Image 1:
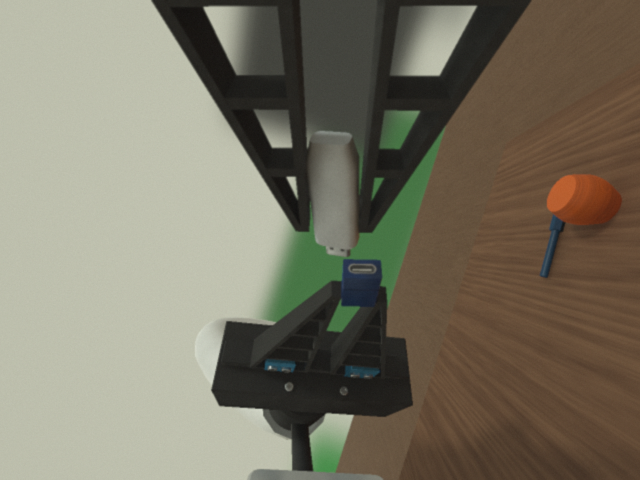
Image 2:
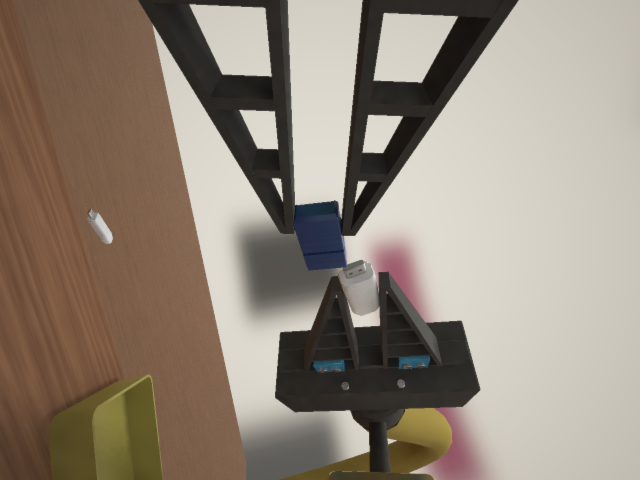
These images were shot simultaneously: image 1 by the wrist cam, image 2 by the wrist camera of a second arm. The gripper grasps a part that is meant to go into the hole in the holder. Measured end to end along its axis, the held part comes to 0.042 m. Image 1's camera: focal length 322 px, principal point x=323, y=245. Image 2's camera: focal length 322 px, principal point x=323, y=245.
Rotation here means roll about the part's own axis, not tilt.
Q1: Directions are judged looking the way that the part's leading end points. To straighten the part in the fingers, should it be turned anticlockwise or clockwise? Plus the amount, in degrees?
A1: 14° anticlockwise
